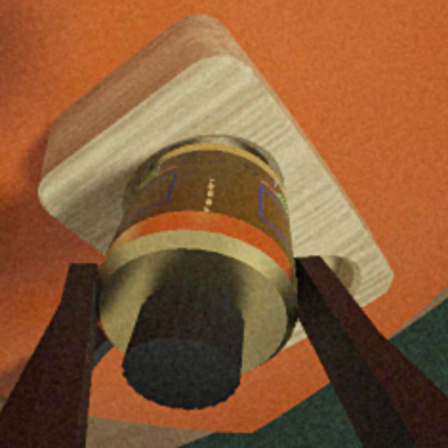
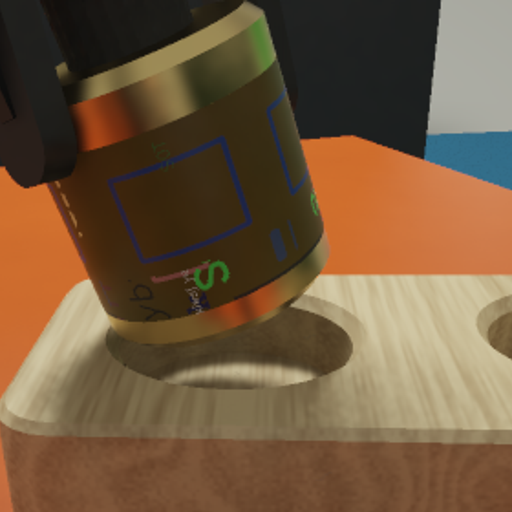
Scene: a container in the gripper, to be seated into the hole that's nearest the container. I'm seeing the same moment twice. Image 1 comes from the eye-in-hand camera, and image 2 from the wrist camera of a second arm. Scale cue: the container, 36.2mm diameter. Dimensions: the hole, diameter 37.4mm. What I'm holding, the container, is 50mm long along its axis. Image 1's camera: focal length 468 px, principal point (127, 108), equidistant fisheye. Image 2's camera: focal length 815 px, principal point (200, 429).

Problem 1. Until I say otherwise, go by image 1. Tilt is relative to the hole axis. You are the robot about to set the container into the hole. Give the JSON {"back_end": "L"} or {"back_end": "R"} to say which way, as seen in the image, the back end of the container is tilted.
{"back_end": "L"}

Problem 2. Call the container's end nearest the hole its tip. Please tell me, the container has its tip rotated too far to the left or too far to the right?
Too far to the right.

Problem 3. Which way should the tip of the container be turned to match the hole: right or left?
Left

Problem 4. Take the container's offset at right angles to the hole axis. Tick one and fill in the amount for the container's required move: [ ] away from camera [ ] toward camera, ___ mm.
Away from camera, 2.9 mm

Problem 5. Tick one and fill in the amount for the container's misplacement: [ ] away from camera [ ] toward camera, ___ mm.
Toward camera, 2.9 mm

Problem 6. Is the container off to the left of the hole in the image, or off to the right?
It's off to the right.

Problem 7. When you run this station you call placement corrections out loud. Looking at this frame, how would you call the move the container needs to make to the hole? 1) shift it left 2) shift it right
1

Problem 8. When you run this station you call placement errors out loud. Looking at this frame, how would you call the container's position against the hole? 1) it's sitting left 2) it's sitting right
2

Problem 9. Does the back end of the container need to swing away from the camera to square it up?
Yes
